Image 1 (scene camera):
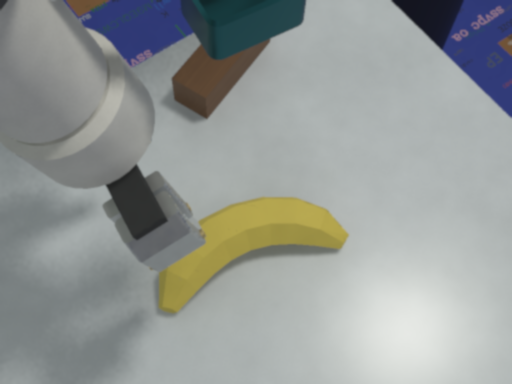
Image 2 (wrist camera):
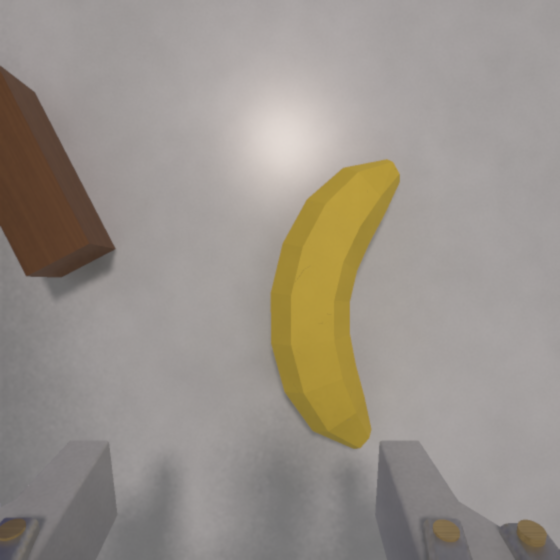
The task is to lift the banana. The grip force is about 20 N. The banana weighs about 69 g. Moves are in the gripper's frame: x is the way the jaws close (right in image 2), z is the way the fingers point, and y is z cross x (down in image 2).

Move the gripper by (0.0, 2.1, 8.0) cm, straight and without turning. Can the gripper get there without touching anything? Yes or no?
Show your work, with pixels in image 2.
Path of the gripper's tip: (244, 479) to (261, 396)
Height above the table: 8.6 cm to 0.4 cm
After 6.2 cm, a finger hits the banana at (343, 421).
Answer: No
